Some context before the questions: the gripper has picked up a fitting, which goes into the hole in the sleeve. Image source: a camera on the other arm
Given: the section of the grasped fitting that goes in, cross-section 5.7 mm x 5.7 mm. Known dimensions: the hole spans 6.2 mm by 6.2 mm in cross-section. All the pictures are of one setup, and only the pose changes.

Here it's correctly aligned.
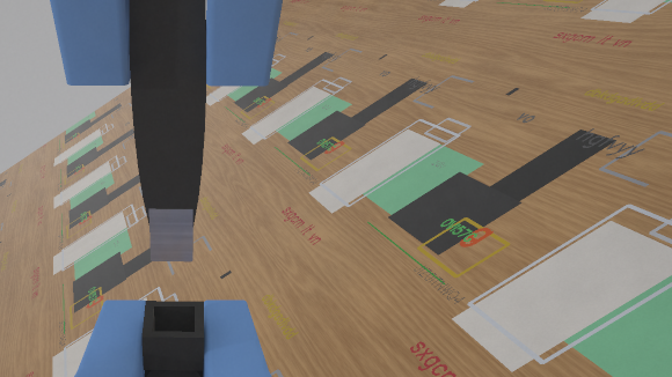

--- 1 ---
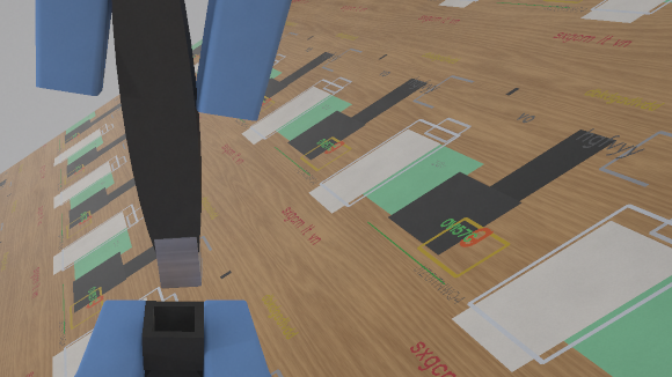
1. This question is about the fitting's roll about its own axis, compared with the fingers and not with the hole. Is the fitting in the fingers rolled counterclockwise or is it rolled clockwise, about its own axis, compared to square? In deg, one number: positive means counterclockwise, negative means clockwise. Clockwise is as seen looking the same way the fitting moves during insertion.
-2

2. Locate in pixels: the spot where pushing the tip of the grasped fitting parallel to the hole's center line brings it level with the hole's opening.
x=182, y=314

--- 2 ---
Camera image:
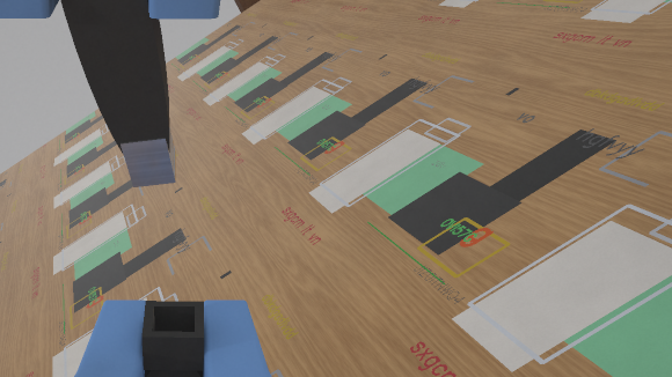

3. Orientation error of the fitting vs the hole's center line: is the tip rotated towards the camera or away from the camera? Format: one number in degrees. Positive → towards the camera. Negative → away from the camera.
-19

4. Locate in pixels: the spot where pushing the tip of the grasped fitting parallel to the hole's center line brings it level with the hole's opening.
x=158, y=302

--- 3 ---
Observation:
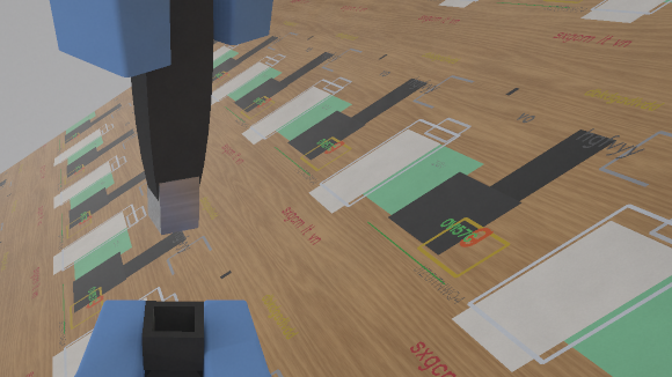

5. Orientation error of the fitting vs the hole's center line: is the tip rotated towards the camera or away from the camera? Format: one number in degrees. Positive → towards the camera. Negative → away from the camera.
0

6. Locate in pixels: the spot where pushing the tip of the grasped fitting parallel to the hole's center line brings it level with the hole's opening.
x=174, y=294

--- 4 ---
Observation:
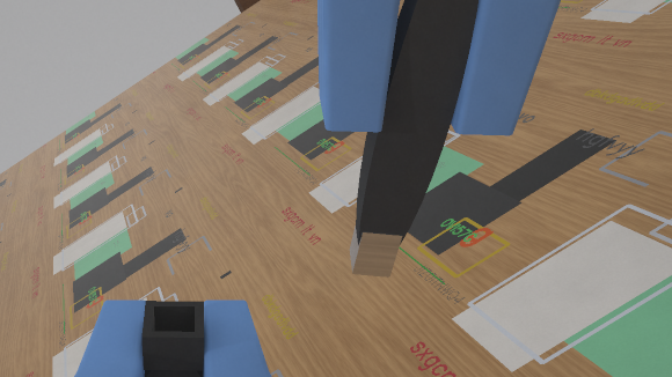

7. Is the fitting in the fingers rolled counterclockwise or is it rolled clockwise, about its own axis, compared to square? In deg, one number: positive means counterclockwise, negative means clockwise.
0

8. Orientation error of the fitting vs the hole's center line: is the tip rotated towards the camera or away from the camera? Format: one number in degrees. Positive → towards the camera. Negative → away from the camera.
-7

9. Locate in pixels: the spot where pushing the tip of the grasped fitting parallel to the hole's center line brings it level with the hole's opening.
x=366, y=282

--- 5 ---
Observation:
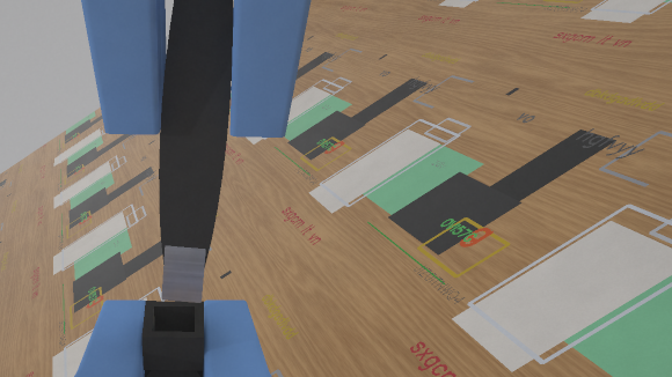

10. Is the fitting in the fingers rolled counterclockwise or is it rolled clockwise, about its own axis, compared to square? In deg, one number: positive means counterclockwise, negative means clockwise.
0

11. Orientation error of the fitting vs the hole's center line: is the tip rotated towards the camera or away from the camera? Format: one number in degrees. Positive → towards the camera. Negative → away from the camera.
14

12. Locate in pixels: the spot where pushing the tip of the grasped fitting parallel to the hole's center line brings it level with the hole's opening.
x=182, y=313

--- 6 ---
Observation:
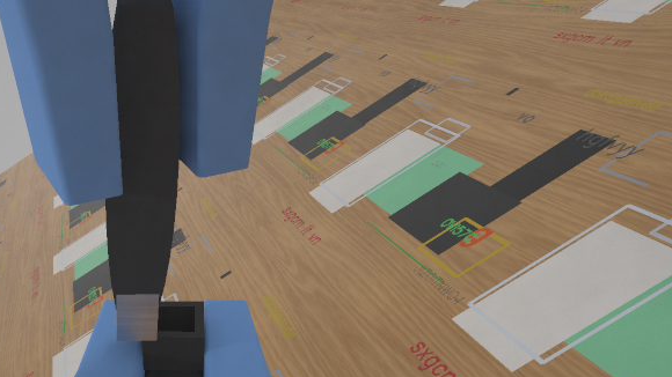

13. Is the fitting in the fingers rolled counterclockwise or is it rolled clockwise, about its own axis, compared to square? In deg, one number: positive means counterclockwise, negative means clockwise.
-19

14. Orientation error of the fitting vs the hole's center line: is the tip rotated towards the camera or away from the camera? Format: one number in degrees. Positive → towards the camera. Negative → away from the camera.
-1

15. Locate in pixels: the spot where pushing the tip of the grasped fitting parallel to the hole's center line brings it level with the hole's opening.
x=135, y=330

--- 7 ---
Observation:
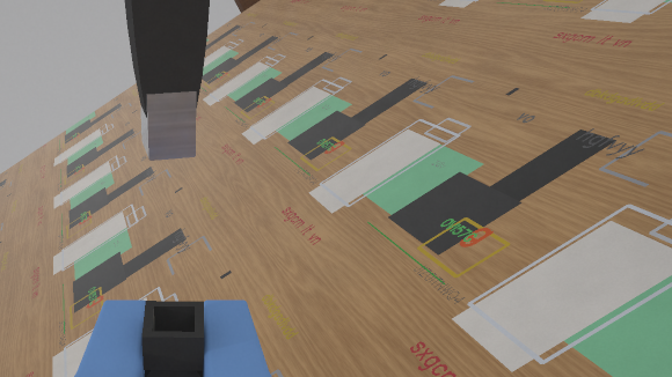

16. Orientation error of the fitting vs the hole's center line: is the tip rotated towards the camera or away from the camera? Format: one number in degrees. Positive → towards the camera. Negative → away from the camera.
2

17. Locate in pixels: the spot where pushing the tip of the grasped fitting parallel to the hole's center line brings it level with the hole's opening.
x=171, y=332
